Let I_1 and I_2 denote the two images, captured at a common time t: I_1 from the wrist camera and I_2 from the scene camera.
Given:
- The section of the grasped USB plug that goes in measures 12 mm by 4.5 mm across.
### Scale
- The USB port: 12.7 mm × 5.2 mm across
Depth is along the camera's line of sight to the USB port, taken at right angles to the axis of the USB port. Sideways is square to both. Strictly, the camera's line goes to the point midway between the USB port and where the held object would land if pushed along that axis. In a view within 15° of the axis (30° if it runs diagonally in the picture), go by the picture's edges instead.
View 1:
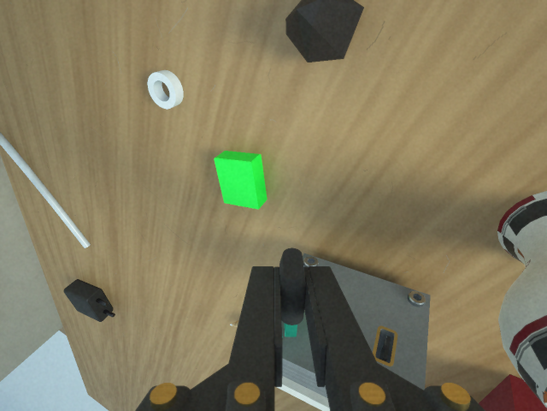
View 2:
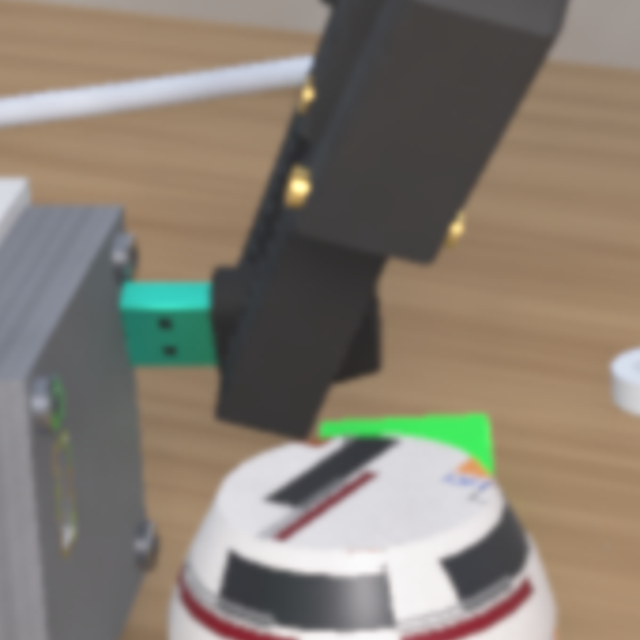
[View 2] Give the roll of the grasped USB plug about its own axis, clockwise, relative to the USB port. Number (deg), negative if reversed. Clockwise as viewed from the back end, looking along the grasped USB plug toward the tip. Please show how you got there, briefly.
Across its tip, its midline runs from [124, 336] to [128, 311]
Matched to the USB port, that would run from [123, 330] to [129, 317]
So it's rolled about 25° anticlockwise
So: -25
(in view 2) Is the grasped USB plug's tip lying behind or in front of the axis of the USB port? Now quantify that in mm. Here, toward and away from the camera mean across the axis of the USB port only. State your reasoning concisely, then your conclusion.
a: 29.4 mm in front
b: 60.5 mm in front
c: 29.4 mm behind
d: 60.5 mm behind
View 2: tip at [126, 324], USB port at [64, 493]
View 1: tip at [289, 322], USB port at [385, 345]
Let g be the gap along the axis, d the offset away from view 2's camera, and s the offset downward in view 2
s ≈ -21.3 mm
In view 2 it looks 7.5 mm out along the axis: 0.98 g + 0.22 d + 0.01 s = 7.5
In view 1 it looks -33.6 mm across the axis (right is positive): -0.97 d + 0.24 s = -33.6
Solving: g = 1.3 mm, d = 29.4 mm
So: c
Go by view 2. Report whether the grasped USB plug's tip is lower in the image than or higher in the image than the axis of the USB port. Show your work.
Tip at [126, 324], USB port at [64, 493]
Gap along the axis ≈ 1.2 mm
Pushed straight in, it lands at [117, 324]
Its miss has a component of 169.7 px toward the top of the picture
Scale that way ≈ 7.96 px/mm
Offset = 169.7 / 7.96 = 21.3 mm
So: higher
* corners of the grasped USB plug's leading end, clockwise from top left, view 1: [283, 309], [294, 309], [296, 337], [284, 337]
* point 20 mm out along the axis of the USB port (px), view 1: [398, 313]
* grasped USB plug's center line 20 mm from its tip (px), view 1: [291, 289]
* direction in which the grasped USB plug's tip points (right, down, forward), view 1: [0.00, 0.82, 0.57]
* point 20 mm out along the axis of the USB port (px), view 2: [229, 494]
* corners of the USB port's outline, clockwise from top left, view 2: [65, 436], [73, 531], [64, 551], [56, 454]
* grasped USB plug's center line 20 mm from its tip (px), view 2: [278, 326]
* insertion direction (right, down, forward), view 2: [-1.00, 0.00, 0.06]
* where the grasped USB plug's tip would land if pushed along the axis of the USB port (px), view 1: [289, 324]
